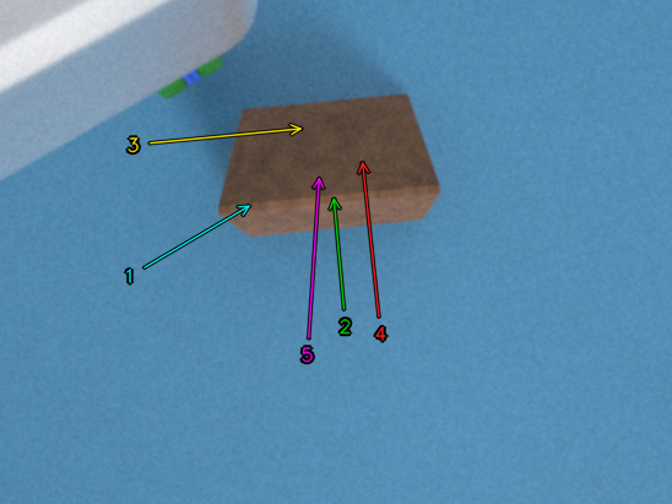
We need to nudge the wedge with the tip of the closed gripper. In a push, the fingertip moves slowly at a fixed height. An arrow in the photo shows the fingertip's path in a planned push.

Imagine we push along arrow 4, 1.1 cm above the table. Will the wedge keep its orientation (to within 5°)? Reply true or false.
false
